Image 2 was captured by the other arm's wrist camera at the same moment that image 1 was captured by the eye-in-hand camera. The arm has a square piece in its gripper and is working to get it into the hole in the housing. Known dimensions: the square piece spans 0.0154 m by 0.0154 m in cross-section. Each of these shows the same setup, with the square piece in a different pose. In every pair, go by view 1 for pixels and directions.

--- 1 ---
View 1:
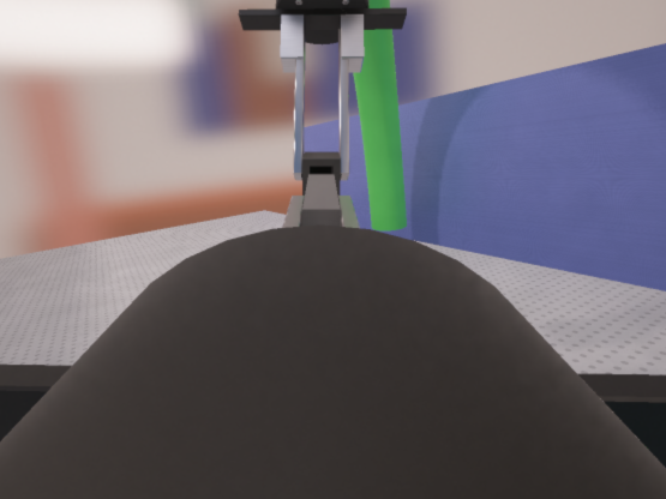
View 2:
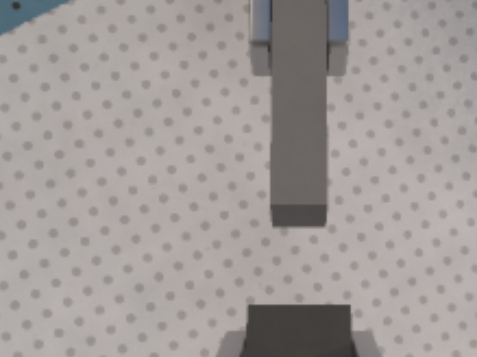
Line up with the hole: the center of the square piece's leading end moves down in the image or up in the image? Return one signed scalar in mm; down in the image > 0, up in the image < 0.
0.0
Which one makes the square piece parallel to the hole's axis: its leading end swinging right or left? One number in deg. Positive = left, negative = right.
0
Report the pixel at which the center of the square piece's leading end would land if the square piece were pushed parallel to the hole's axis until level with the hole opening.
(321, 177)

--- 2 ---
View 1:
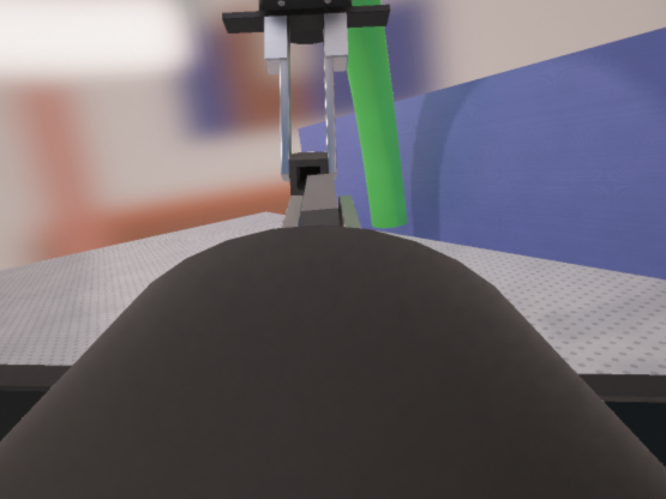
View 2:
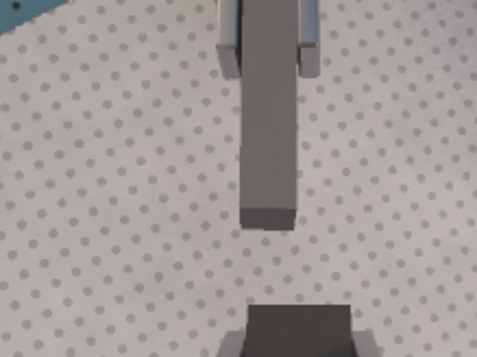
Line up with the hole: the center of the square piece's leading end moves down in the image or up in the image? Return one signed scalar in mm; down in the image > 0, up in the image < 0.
0.2
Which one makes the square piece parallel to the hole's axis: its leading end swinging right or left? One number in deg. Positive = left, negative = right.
0
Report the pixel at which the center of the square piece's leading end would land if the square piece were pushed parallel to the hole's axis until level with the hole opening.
(321, 177)

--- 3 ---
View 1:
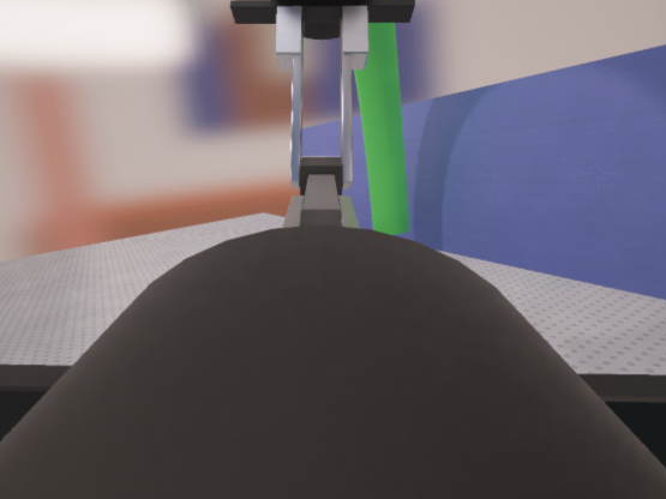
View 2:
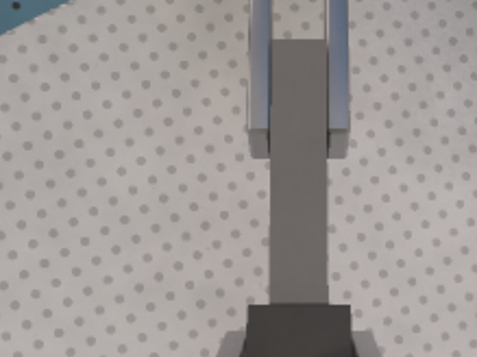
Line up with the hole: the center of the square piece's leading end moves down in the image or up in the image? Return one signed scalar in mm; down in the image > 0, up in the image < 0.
0.0
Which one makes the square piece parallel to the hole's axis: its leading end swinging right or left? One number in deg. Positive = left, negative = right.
0
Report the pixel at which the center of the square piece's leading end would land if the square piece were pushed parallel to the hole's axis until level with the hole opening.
(321, 186)

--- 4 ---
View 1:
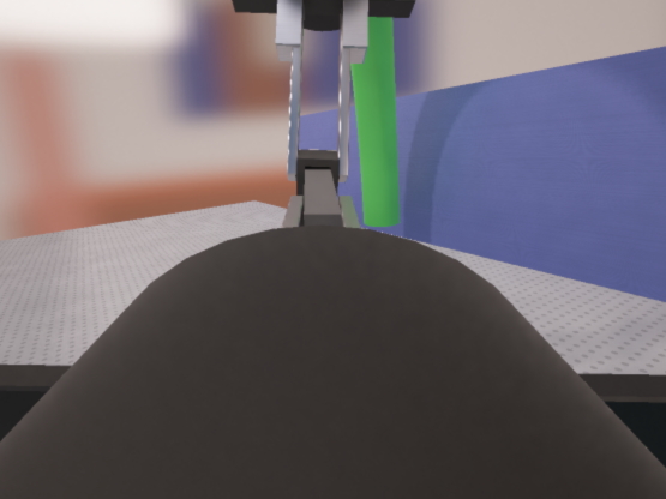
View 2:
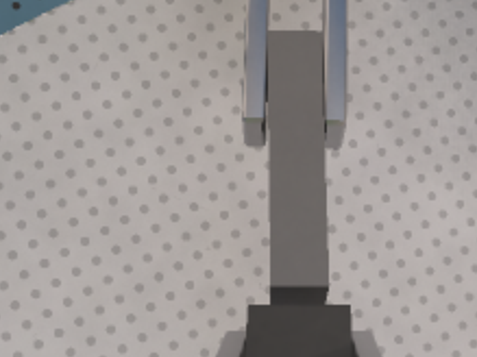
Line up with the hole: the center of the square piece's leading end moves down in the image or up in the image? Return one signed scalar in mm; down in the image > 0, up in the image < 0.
-0.2
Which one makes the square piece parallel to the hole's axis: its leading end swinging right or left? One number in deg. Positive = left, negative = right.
-1
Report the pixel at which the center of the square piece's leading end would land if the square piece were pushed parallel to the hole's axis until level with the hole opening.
(317, 179)
